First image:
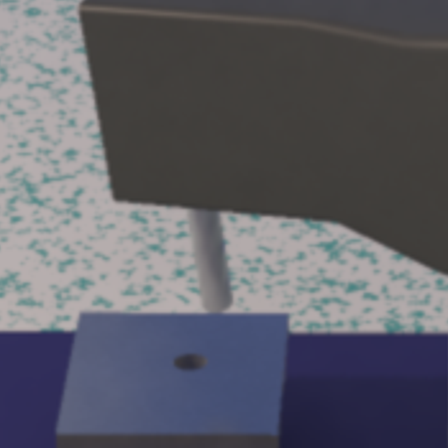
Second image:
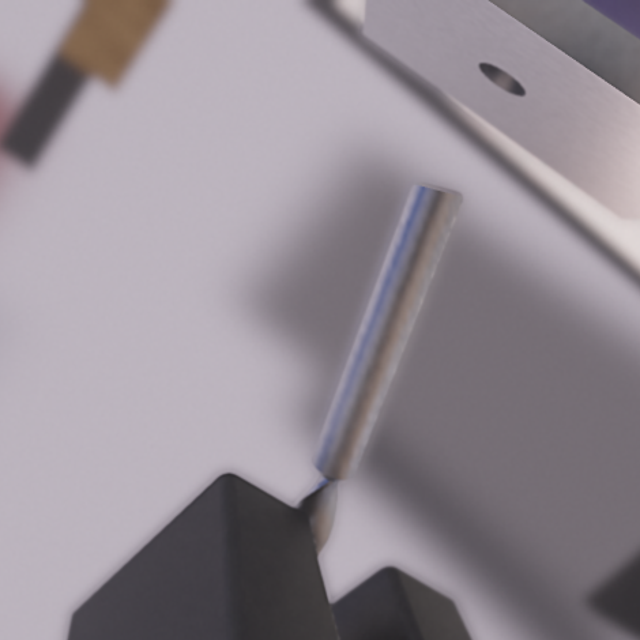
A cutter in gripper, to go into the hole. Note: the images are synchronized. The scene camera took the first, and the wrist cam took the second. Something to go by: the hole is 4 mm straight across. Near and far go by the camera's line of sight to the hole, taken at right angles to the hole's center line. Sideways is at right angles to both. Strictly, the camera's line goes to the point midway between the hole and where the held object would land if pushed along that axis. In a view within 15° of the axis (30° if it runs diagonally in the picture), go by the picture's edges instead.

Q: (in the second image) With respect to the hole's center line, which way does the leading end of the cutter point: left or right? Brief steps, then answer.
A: Leading end at x=440, y=185
20 mm back along its center line: x=345, y=433
If it were straight, that would be at x=263, y=392
The difference has a component of 90.0 px right
At about 12.87 px/mm, that's 90.0 / 12.87 = 7.0 mm
Its tail end leans asin(7.0 / 20) = 20° that way, so its leading end points left
So: Left
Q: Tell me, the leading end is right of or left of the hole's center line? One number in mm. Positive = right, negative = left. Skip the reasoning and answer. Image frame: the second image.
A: 1.5
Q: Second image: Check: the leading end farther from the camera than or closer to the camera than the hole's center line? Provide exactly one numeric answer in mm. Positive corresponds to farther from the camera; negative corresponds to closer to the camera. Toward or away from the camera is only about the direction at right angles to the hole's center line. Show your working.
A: The second image: leading end at x=440, y=185, hole at x=501, y=79
The first image: leading end at x=217, y=303, hole at x=190, y=362
Let g be the gap along the axis, d the offset away from the second image's camera, and s the offset to the right in the second image
s ≈ 1.5 mm
In the second image it looks 7.5 mm out along the axis: 0.97 g + 0.25 d = 7.5
In the first image it looks 3.4 mm across the axis (right is positive): -1.0 d - 0.03 s = 3.4
Solving: g = 8.6 mm, d = -3.4 mm
So: -3.4
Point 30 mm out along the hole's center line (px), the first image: x=182, y=132
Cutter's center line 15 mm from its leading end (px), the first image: x=204, y=216
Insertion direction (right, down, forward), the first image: [0.02, 0.92, 0.39]
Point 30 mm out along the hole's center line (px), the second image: x=245, y=384
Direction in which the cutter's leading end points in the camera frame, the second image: [0.25, -0.92, -0.28]
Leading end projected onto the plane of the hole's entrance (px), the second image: x=530, y=80
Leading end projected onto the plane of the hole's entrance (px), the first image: x=219, y=367
